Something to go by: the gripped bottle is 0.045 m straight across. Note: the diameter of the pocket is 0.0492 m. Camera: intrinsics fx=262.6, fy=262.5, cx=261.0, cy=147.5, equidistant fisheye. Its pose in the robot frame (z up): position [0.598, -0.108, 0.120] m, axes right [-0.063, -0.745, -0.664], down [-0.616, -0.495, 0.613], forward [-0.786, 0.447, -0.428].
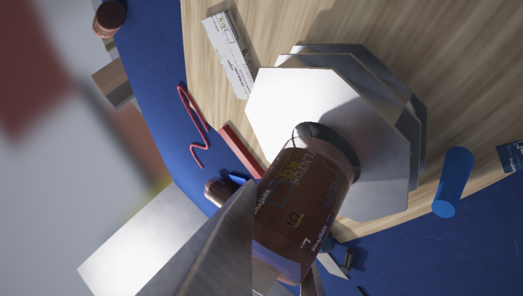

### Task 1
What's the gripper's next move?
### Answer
Swing the gripped bottle's rear end 10 degrees left, pivoting on its leading end. Then slide it straight in.
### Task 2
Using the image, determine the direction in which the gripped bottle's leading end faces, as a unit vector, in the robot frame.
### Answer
[0.03, 0.18, -0.98]
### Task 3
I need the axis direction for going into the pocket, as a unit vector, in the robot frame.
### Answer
[0.00, 0.00, -1.00]
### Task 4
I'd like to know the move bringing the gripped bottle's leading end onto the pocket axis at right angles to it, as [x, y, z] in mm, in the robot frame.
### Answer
[0.1, -0.1, 0.0]
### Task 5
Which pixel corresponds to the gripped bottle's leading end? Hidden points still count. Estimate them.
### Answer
(319, 161)
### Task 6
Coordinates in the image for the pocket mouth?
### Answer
(324, 155)
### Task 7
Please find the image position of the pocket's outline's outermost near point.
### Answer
(341, 135)
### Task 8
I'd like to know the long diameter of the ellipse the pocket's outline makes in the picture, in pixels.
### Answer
82 px
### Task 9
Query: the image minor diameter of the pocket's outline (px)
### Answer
46 px
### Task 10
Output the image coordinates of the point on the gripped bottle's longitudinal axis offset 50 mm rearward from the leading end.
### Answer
(276, 235)
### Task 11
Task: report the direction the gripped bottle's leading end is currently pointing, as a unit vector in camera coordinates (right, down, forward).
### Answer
[0.52, -0.71, 0.47]
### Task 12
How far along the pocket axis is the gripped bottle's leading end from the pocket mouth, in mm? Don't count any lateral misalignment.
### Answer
5.6 mm
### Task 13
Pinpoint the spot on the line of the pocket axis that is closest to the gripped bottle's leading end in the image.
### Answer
(319, 161)
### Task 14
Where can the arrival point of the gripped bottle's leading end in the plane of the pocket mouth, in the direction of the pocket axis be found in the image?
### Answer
(324, 155)
